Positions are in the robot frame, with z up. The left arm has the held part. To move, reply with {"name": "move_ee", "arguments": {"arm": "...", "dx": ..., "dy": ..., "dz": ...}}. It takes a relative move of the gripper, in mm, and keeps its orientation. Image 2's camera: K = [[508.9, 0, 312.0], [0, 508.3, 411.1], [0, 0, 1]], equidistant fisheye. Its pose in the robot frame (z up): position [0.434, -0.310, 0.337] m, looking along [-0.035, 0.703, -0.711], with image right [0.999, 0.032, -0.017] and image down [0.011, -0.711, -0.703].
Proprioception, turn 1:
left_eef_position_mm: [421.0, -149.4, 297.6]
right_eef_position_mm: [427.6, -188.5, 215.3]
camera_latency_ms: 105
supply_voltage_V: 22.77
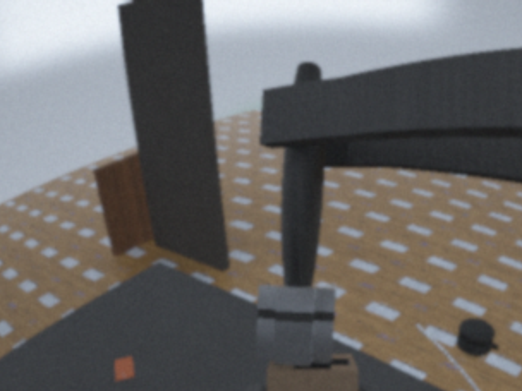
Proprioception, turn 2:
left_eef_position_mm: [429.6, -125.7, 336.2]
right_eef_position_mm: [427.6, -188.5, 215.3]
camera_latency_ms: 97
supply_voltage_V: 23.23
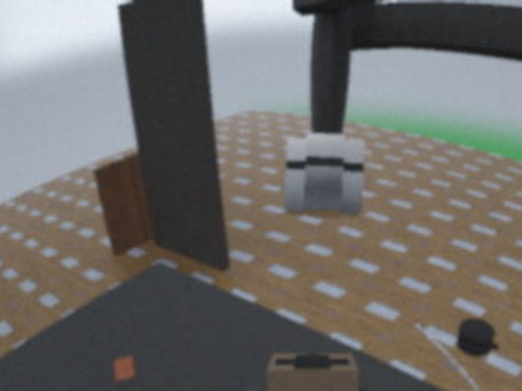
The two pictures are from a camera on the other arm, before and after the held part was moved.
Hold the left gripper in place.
{"name": "move_ee", "arguments": {"arm": "left", "dx": 0.0, "dy": 0.0, "dz": 0.0}}
